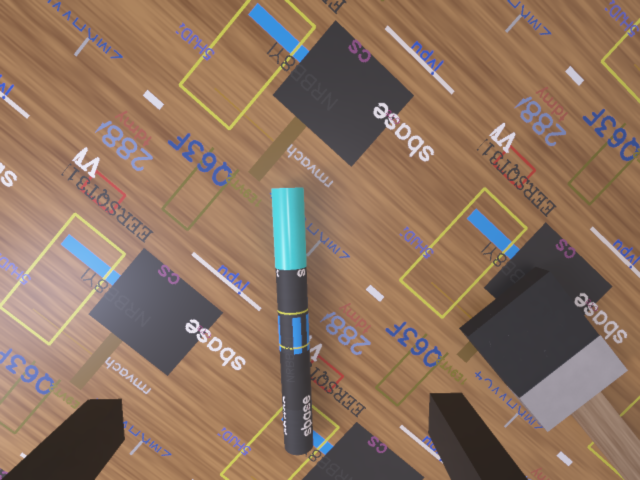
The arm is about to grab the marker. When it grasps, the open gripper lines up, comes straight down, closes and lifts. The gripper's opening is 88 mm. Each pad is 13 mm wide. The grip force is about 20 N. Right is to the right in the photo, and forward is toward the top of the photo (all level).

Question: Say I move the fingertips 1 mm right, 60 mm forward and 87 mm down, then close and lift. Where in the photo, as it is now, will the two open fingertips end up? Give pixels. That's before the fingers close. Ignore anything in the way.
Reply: (206, 202) and (380, 201)

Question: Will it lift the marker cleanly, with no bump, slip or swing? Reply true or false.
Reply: true

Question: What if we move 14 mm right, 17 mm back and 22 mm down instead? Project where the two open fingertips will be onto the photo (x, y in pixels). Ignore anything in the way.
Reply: (199, 423) and (445, 418)
